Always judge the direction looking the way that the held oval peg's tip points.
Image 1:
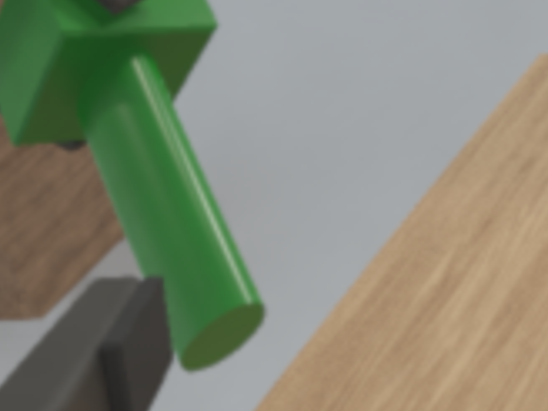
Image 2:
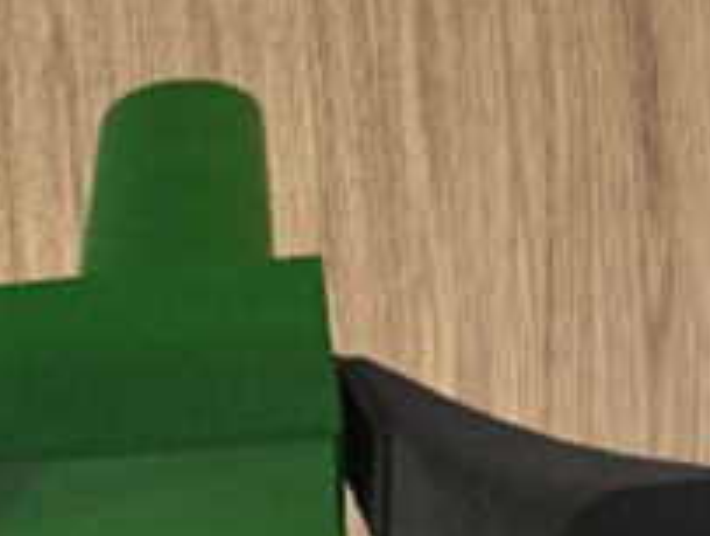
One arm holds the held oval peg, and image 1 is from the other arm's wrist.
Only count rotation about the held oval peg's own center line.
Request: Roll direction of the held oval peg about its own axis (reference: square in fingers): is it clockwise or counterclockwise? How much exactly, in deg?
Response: Counterclockwise, 6 degrees
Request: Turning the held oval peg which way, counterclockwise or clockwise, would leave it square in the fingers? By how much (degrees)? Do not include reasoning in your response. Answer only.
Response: Clockwise, 6 degrees
